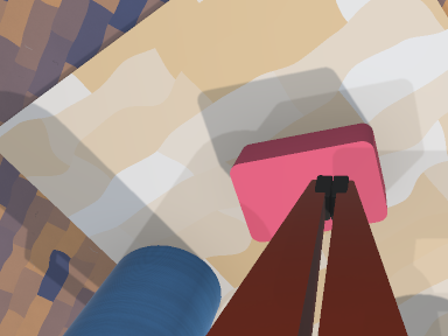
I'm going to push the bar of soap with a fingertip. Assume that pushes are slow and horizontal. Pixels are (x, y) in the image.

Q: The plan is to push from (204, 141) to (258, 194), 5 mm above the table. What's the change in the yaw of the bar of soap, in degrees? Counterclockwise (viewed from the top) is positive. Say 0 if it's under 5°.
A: 22
